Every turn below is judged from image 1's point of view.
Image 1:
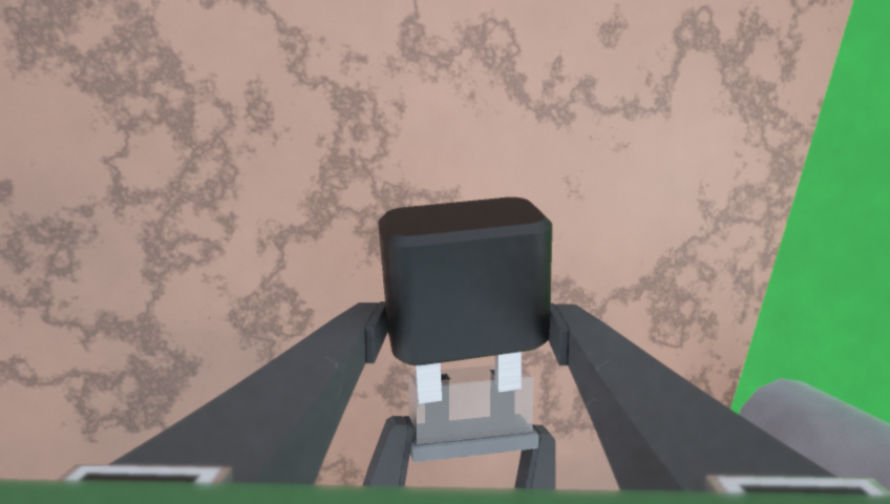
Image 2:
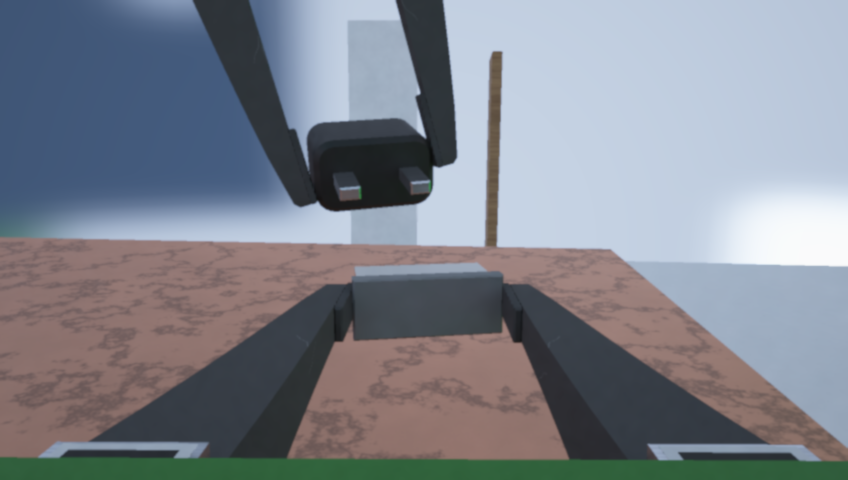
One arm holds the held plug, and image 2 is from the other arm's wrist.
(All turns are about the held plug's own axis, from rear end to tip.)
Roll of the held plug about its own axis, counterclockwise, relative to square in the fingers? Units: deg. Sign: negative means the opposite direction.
12.3
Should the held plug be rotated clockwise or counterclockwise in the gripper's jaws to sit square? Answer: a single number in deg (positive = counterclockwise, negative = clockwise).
-12.3
